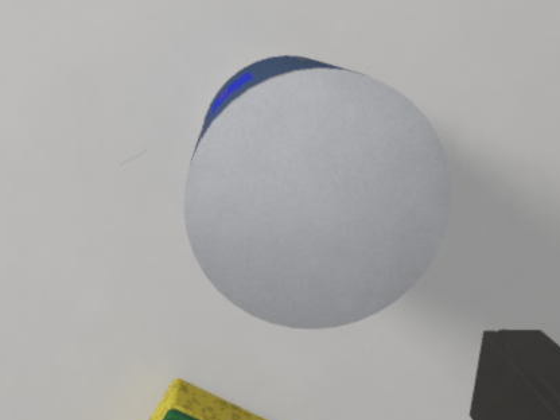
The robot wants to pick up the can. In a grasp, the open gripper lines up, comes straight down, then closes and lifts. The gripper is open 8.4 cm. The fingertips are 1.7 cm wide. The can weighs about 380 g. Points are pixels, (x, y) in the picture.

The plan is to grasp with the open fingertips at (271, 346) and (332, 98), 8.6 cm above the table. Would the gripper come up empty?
Yes.
